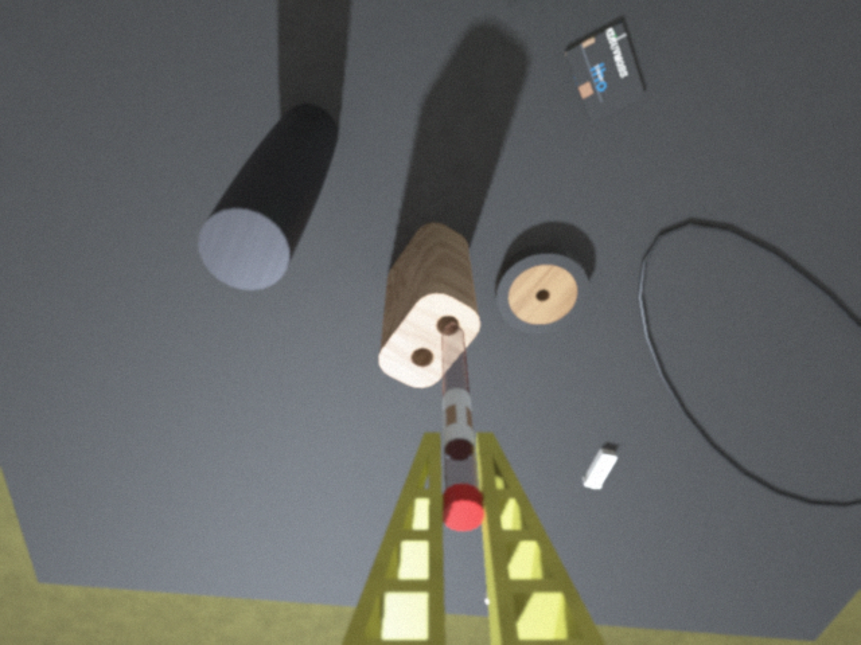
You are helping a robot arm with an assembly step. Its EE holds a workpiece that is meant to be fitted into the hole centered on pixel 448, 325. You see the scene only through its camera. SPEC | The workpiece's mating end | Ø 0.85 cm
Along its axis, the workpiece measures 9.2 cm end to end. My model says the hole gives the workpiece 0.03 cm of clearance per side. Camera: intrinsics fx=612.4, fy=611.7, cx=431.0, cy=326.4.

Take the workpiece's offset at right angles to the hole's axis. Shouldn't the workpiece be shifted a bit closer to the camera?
No

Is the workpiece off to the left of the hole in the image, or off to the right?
It's off to the right.

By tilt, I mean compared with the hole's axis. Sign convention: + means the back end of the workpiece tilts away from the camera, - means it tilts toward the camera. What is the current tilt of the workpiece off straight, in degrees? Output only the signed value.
-2
